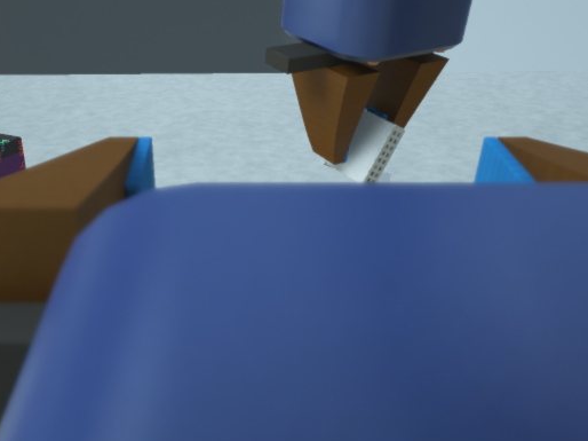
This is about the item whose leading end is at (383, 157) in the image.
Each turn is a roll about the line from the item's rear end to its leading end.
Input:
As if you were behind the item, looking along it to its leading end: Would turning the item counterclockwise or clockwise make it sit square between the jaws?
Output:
Clockwise
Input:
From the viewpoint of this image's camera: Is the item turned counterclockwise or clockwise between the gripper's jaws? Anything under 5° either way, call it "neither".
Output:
Clockwise
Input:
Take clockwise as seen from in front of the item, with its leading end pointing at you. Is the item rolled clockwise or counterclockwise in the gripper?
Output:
Clockwise
